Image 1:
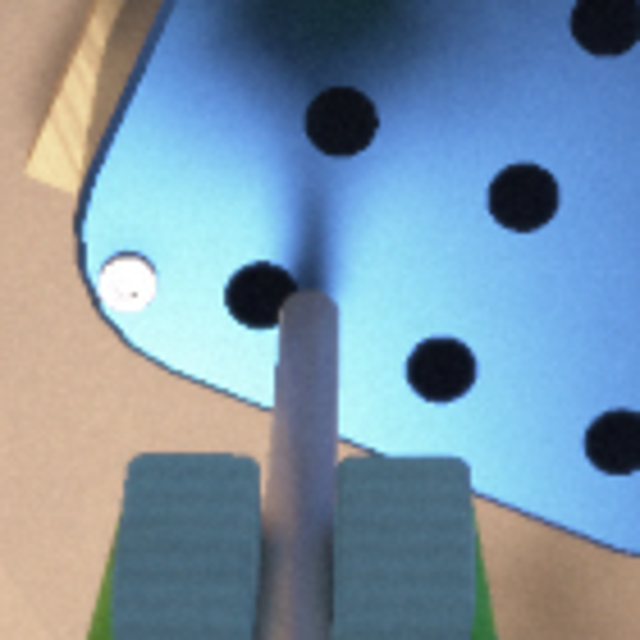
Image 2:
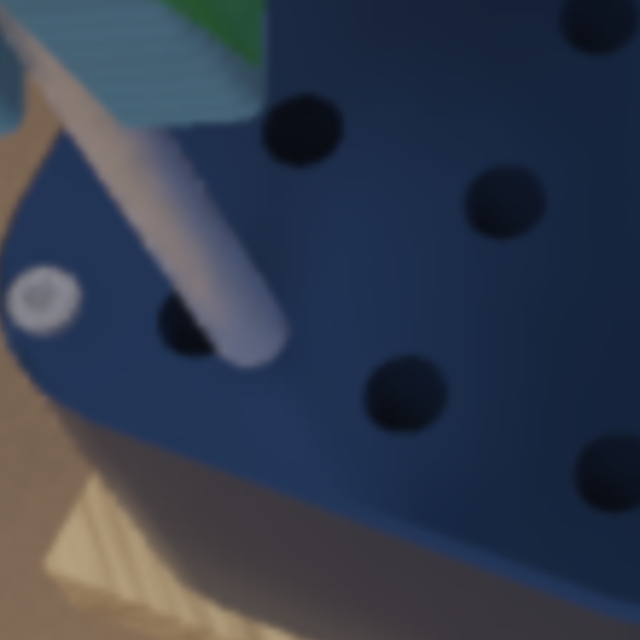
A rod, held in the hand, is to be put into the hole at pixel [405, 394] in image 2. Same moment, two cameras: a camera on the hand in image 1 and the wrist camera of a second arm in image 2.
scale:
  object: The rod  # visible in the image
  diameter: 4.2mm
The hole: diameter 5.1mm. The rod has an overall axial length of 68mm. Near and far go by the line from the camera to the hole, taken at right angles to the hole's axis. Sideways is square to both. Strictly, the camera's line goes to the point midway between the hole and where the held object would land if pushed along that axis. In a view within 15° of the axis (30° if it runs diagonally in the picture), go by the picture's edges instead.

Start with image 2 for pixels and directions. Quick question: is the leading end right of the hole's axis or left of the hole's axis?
left
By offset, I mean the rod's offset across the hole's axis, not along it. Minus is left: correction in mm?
6.2 mm
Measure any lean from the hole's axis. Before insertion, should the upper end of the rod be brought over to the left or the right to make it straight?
right
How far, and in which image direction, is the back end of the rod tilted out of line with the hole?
2° to the left
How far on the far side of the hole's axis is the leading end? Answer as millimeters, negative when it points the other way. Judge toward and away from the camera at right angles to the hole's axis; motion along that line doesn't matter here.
+7.6
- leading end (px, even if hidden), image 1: (310, 316)
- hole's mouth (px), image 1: (441, 369)
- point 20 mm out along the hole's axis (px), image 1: (463, 500)
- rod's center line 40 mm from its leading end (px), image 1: (295, 598)
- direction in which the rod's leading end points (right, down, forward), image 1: [0.02, -0.20, 0.98]
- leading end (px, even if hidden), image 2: (253, 336)
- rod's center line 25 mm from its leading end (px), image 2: (117, 127)
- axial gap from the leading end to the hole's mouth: 0.2 mm
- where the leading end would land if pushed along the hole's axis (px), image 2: (254, 338)
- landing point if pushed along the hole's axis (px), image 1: (310, 314)
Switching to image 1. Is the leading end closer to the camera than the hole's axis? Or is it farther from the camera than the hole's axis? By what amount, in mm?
closer, 5.0 mm
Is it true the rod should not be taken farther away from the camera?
No
